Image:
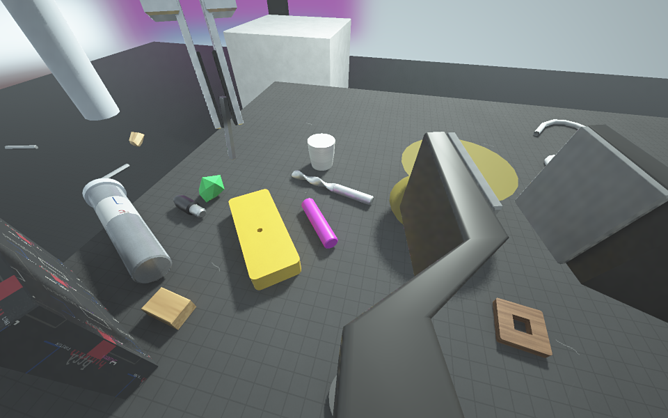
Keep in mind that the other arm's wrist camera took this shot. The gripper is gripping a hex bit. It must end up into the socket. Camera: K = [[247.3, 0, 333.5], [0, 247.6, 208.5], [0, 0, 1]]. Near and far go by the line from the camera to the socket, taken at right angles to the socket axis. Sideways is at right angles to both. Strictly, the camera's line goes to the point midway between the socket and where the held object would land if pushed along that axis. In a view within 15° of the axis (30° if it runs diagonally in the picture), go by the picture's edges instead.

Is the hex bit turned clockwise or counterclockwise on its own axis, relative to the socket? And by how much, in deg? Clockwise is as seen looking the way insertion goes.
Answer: Can't tell exactly from this view: probably between 18 degrees clockwise and 38 degrees counterclockwise. A closer look or another angle would help.
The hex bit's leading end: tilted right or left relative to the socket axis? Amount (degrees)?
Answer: left, 9 degrees
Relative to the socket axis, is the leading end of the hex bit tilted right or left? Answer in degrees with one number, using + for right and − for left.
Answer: -9
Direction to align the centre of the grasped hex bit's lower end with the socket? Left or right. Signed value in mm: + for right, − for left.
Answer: +2.6
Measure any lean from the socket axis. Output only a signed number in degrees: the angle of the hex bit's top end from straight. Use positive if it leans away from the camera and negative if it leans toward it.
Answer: 5
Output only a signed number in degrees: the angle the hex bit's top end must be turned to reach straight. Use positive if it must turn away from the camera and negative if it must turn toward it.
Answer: -5
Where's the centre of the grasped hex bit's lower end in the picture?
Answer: (232, 158)
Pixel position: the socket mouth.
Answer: (259, 230)
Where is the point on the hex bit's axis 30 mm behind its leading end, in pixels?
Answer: (224, 109)
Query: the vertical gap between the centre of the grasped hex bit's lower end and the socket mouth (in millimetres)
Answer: 70.1 mm
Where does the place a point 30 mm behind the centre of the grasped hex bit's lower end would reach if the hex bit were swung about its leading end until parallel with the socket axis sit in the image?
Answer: (216, 111)
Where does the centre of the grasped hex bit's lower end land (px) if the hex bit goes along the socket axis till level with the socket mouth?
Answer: (256, 229)
